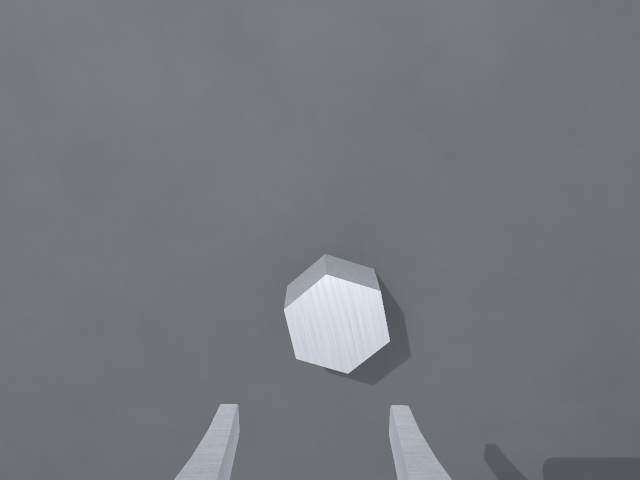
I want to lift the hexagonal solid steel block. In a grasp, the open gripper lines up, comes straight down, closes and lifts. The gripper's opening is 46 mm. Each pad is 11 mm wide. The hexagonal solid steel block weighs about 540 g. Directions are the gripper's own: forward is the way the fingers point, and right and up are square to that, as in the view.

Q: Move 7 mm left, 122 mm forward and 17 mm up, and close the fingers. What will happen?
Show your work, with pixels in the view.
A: Open fingertips: [258, 242] and [347, 243]
Their height above the table: 17 mm
Way in: clear.
Between the pads: nothing. They close 6 mm to the side of it.
Answer: The fingers miss it, and close on air.

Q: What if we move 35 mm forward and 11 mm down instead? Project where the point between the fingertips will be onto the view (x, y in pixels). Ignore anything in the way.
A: [314, 384]
